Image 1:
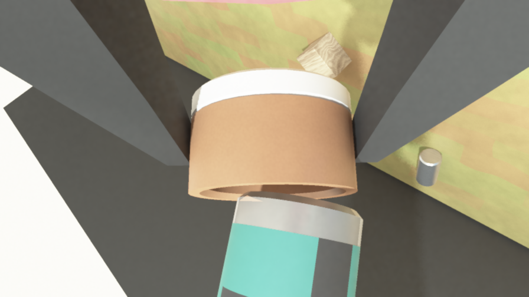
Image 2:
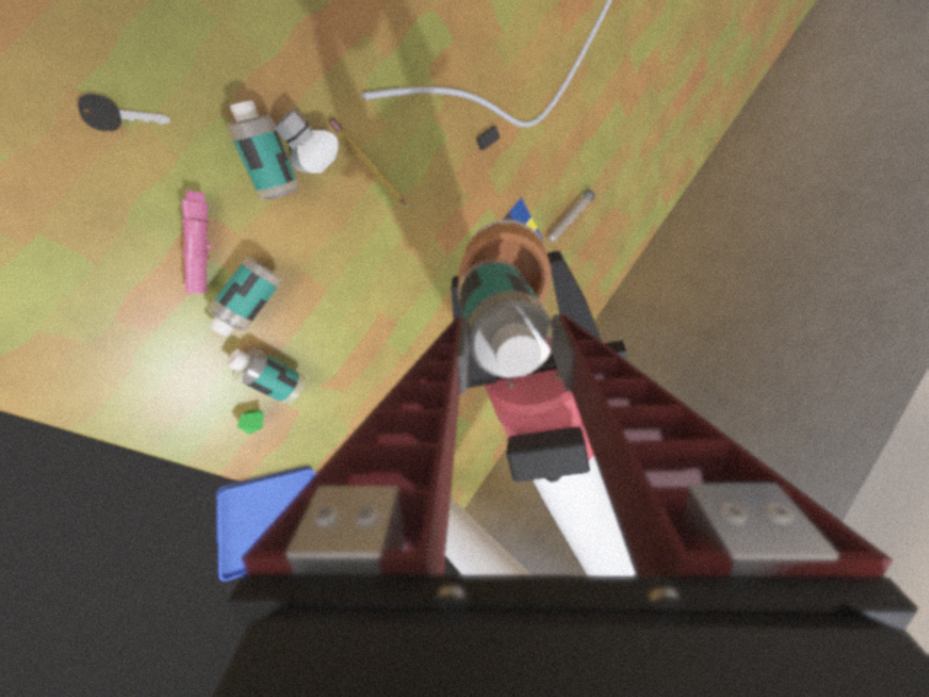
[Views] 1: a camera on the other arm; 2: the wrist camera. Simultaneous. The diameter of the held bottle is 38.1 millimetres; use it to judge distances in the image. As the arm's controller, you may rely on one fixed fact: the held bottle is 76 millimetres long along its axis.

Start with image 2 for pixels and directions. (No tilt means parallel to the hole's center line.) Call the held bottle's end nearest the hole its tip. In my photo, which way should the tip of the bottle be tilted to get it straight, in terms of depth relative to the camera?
Toward the camera
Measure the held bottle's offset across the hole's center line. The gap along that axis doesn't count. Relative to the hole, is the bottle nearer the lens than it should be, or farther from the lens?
Farther
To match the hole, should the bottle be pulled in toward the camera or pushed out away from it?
Pulled in
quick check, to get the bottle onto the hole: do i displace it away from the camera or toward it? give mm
toward the camera, 5.6 mm
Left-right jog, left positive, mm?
-6.9 mm
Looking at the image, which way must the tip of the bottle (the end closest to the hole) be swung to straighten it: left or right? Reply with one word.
right
